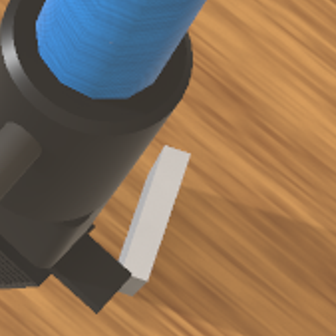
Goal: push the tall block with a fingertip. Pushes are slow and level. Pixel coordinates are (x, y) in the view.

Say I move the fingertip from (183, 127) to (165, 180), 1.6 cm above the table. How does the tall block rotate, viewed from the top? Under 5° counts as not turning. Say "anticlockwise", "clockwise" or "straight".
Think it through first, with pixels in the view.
In the view, it goes mostly down.
The center of mass is at (147, 224). Projected to the push's height, it's at (143, 231).
The push's line passes through the center of mass.
Pushing down, through the center of mass, slides it with almost no turn.
Answer: straight
